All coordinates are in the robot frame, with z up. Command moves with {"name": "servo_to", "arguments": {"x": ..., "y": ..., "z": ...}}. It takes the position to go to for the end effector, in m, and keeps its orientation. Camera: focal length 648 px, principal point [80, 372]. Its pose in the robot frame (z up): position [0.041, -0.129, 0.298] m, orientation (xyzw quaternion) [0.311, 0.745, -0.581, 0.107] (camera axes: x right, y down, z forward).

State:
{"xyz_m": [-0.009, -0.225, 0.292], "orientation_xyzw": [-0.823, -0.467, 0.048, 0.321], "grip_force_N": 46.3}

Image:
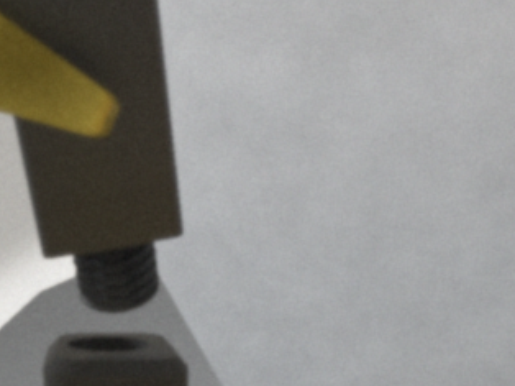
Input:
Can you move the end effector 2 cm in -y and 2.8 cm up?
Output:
{"name": "servo_to", "arguments": {"x": -0.009, "y": -0.245, "z": 0.320}}
